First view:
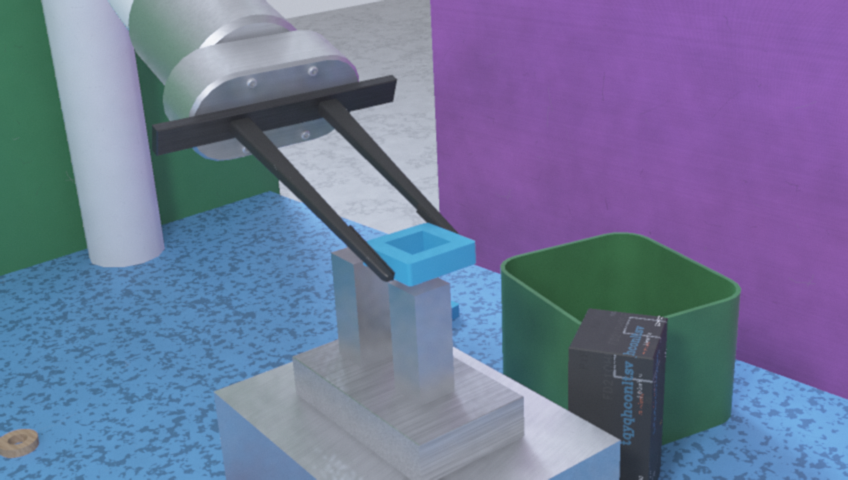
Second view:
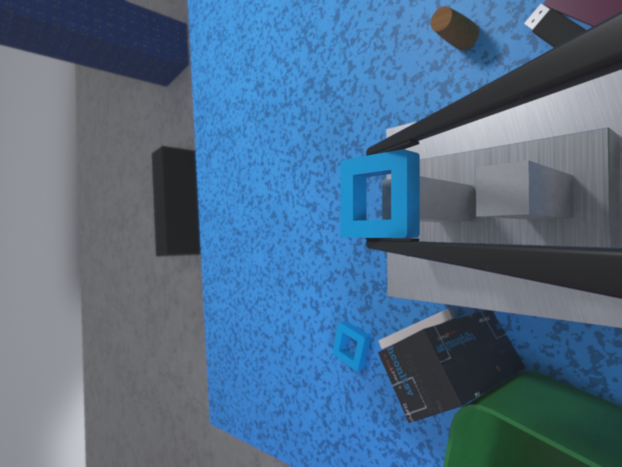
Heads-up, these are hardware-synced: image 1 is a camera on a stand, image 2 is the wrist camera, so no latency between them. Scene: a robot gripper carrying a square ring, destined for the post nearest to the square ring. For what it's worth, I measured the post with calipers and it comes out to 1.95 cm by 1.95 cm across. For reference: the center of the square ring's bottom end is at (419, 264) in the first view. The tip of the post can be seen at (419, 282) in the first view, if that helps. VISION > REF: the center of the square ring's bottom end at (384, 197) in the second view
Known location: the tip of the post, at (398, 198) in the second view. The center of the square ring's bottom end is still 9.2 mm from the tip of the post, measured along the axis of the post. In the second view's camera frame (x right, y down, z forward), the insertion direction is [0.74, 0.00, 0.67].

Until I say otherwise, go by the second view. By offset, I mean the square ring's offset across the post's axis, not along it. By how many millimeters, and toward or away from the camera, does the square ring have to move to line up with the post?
1 mm toward the camera.
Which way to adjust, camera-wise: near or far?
Near.
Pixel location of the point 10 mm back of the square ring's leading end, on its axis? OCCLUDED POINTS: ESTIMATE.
(371, 196)
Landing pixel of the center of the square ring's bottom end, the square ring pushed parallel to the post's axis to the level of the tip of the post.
(396, 198)
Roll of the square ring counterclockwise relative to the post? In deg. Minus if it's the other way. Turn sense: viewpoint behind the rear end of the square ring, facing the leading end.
-0.5
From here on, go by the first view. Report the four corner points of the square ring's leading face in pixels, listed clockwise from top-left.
(361, 264), (427, 243), (477, 263), (410, 287)
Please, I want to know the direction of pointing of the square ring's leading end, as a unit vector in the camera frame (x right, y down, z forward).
[0.07, 0.94, 0.34]
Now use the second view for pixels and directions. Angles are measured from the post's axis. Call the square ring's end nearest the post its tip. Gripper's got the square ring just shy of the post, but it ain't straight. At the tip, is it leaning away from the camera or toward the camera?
Away
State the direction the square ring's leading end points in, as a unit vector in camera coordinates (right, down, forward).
[0.72, 0.00, 0.70]
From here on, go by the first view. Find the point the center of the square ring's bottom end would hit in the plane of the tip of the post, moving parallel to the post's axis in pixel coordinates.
(420, 283)
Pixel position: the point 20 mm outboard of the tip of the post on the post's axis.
(416, 240)
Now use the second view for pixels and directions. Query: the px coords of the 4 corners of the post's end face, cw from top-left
(381, 180), (416, 175), (416, 218), (382, 220)
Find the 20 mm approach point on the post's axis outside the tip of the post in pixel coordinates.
(371, 196)
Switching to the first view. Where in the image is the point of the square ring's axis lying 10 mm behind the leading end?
(417, 242)
